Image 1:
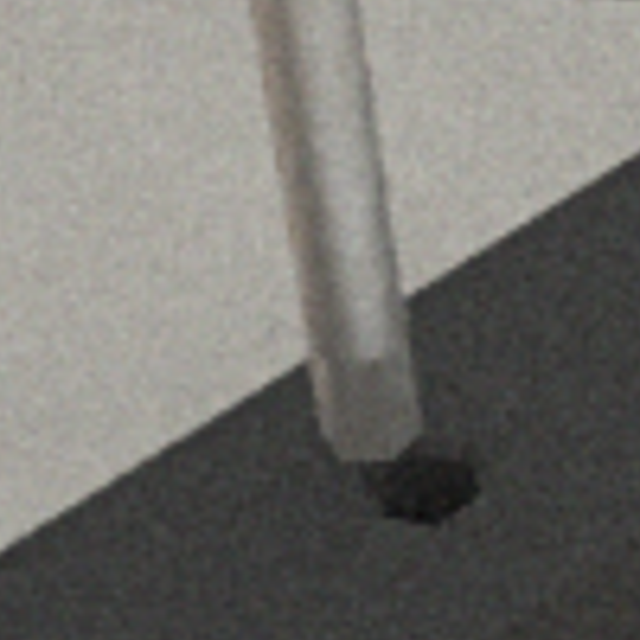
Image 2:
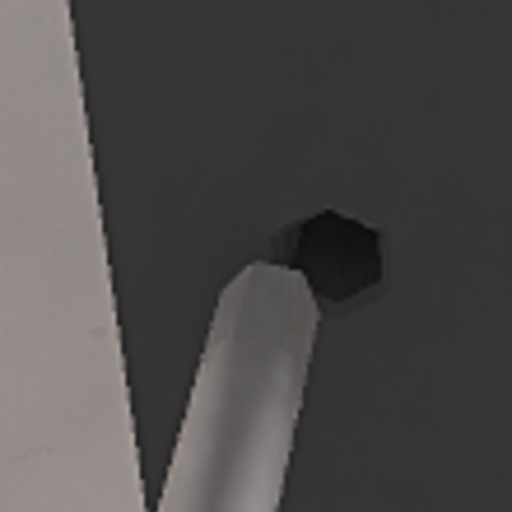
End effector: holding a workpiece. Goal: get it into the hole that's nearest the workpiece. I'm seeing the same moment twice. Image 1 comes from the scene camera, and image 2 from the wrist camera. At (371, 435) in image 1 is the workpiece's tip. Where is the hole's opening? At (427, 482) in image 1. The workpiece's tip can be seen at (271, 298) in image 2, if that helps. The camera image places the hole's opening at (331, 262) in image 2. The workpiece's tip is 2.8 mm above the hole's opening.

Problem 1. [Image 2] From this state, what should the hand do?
Twist the workpiece 14° clockwise, as seen from its tail end. Shift the workpiece 3.7 mm right and 2.3 mm towards the camera. Then guide it straight in.

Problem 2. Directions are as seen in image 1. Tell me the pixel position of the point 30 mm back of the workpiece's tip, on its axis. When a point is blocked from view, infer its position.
(320, 103)

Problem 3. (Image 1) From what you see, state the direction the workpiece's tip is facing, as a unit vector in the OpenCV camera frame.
[-0.02, 0.70, 0.72]

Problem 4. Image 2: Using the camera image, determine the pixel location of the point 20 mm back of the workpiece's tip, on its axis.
(227, 474)

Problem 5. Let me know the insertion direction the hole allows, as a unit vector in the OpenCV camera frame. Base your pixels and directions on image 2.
[0.11, -0.41, 0.91]

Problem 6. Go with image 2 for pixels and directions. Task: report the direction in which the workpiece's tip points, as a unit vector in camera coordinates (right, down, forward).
[0.11, -0.41, 0.91]

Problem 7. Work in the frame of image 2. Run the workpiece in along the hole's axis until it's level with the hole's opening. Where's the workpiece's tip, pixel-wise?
(276, 277)

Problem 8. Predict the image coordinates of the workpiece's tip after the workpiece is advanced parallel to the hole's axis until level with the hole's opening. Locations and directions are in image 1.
(376, 463)

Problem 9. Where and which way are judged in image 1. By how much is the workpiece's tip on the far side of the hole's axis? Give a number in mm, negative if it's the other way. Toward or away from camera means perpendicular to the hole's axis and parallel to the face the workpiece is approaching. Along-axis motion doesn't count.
2.7
